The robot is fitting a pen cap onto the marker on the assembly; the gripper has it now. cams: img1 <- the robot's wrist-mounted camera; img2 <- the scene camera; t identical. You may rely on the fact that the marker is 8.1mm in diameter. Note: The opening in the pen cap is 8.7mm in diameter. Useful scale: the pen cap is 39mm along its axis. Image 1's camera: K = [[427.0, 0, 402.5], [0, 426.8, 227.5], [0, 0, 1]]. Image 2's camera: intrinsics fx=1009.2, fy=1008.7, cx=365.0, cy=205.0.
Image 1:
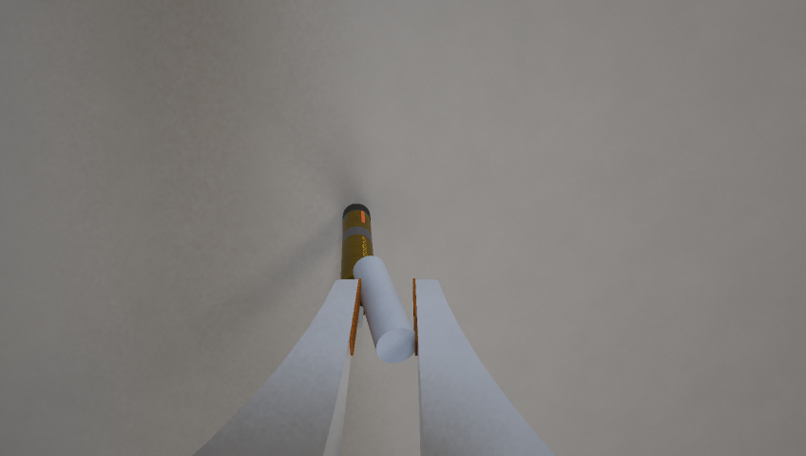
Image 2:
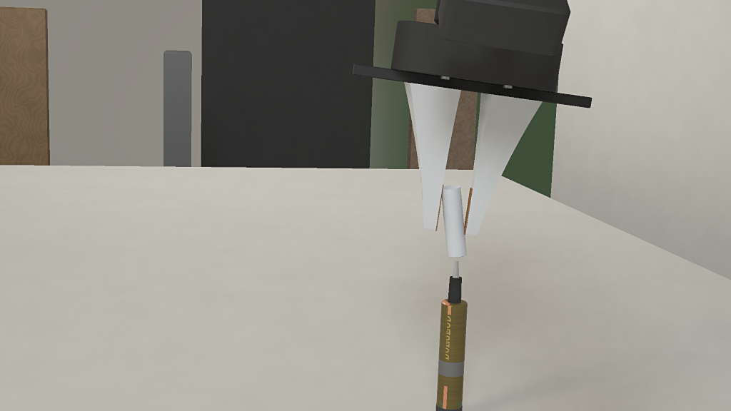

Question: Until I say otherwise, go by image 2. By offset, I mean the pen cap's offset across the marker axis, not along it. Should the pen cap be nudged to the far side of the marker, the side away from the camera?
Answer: Yes

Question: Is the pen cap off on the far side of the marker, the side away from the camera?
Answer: No

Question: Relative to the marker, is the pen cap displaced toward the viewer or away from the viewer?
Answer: Toward the viewer

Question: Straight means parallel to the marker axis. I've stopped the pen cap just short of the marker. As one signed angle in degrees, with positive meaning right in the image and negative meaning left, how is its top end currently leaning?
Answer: -8°

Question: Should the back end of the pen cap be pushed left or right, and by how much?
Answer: Right, 8°

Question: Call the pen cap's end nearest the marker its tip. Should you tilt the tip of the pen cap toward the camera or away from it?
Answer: toward
